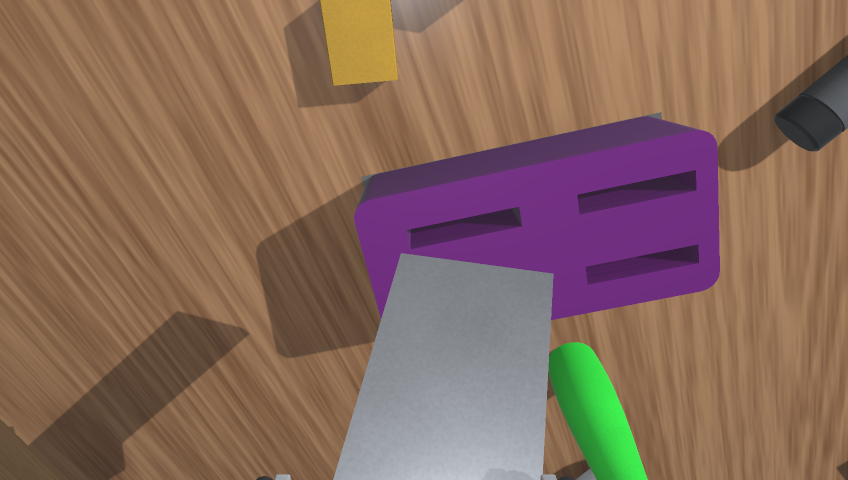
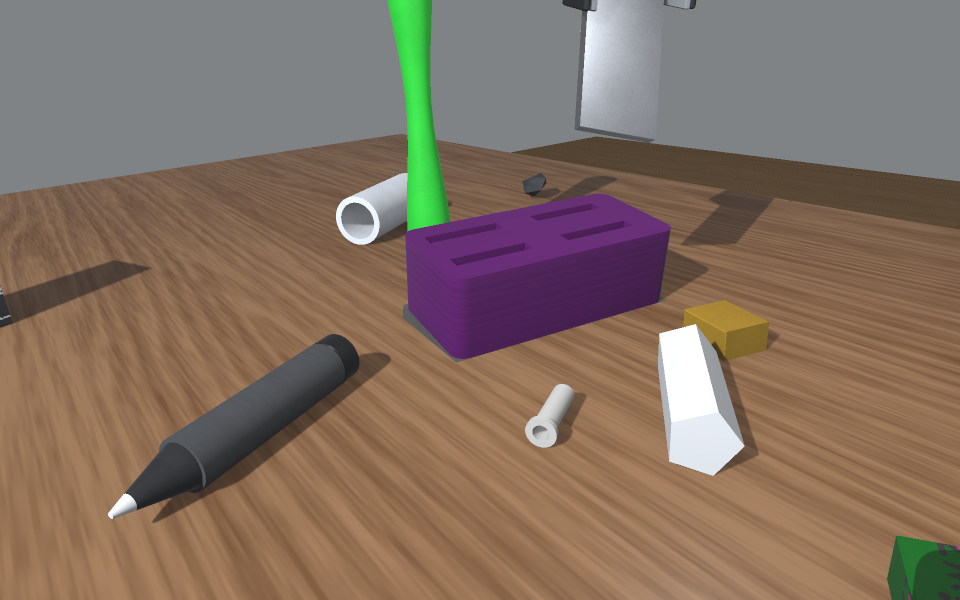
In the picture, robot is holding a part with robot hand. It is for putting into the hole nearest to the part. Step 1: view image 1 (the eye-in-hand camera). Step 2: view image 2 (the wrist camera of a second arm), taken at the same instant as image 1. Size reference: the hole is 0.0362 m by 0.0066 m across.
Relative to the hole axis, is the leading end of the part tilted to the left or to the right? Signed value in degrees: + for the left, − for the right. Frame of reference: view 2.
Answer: -3
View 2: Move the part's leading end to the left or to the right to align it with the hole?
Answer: Left
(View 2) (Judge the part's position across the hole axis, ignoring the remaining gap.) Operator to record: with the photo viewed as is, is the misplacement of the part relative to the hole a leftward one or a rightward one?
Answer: Rightward
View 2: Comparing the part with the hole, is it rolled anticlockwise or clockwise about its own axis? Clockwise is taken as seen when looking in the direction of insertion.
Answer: Clockwise
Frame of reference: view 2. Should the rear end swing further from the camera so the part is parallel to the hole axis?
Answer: No
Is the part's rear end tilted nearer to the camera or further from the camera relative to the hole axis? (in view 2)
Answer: Further
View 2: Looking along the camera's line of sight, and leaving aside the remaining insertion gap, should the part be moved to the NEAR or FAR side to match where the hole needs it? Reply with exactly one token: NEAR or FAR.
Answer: FAR
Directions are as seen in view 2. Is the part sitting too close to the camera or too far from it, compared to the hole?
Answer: Too close
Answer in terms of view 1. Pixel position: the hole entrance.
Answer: (463, 228)
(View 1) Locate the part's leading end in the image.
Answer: (475, 269)
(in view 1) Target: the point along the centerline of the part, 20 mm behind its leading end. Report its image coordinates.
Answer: (461, 345)
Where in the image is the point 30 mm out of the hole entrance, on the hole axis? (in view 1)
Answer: (473, 264)
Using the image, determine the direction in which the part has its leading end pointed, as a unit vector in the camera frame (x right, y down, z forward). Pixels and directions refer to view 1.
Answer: [0.20, -0.75, 0.63]
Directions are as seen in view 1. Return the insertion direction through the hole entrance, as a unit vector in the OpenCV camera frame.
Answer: [-0.01, -0.34, 0.94]
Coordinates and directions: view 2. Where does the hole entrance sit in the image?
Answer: (597, 230)
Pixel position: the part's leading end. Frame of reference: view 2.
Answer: (615, 135)
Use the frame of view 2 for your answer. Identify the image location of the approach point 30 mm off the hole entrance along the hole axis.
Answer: (604, 165)
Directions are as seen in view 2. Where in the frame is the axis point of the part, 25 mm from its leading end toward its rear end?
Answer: (619, 75)
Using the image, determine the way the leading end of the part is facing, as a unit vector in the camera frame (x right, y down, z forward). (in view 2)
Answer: [-0.07, 1.00, -0.06]
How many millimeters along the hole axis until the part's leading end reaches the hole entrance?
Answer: 44.1 mm
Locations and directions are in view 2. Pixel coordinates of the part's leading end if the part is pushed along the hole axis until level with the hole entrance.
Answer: (604, 233)
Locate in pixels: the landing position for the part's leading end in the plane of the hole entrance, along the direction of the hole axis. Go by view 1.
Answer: (460, 213)
